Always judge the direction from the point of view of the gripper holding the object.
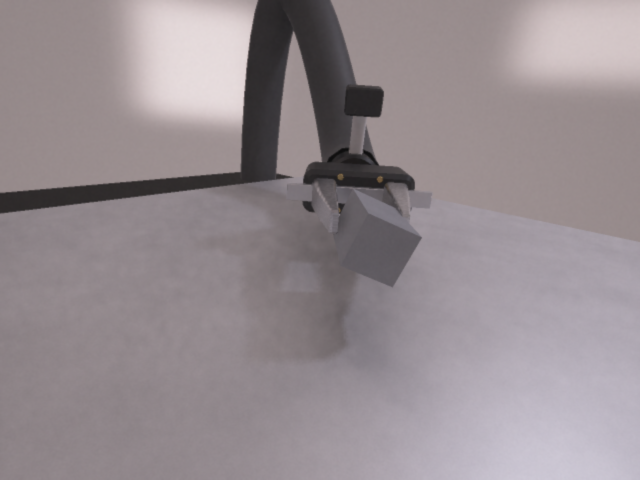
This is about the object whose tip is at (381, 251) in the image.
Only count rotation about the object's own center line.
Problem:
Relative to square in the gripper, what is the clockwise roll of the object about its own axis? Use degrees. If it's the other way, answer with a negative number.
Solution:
-22

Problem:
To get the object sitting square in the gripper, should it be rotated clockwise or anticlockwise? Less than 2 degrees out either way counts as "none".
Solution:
clockwise
